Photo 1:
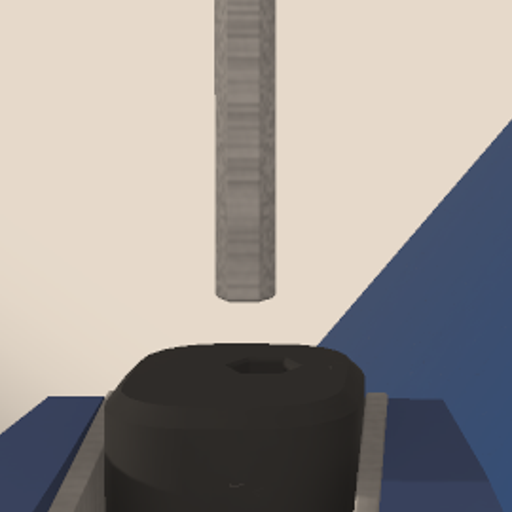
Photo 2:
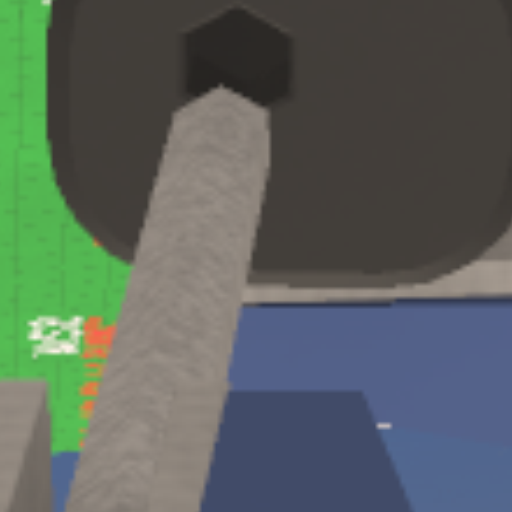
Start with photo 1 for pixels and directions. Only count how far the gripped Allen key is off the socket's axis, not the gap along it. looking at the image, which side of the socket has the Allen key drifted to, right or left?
left
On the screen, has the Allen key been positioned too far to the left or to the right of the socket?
It has been positioned too far to the left.
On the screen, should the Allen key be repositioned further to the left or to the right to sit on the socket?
It should be repositioned further to the right.
